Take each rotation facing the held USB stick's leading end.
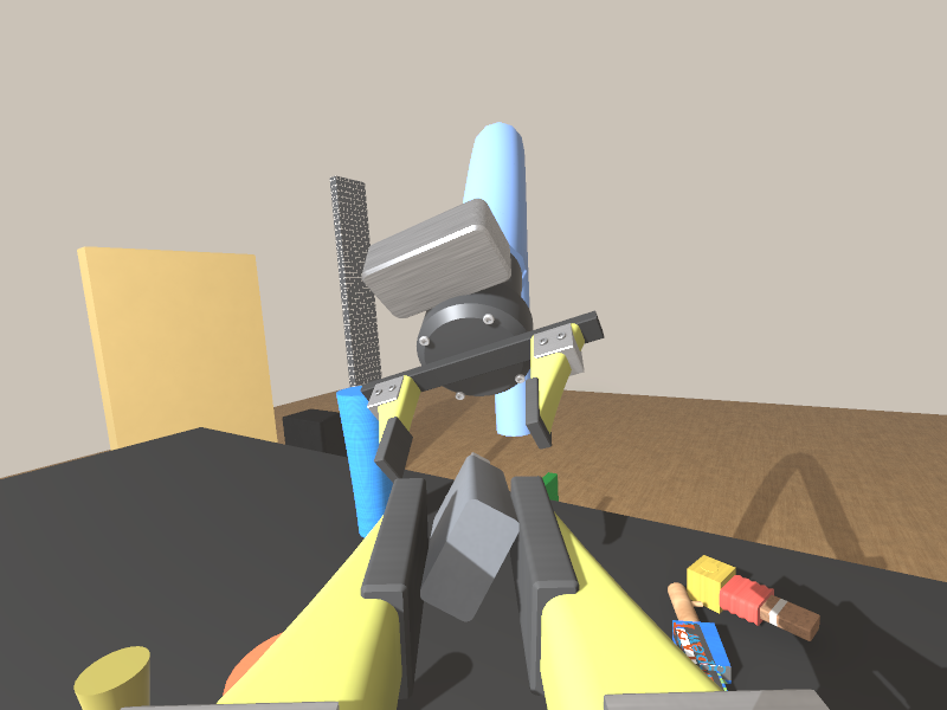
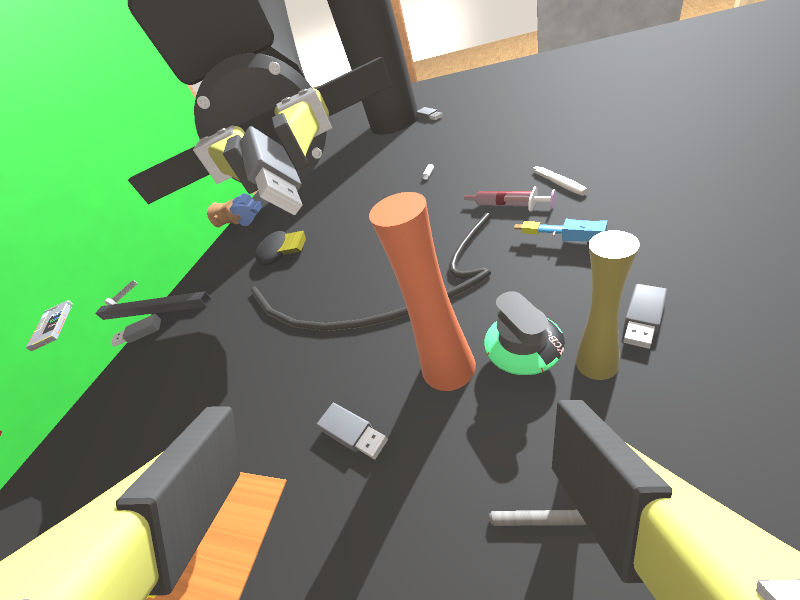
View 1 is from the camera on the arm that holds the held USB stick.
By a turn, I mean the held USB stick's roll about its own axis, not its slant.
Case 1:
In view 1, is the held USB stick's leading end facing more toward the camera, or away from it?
Away
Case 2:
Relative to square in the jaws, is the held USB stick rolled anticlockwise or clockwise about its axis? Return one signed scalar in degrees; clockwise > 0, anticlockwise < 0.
-29
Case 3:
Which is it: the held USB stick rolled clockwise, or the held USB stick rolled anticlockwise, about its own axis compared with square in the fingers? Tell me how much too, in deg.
Anticlockwise, 29°
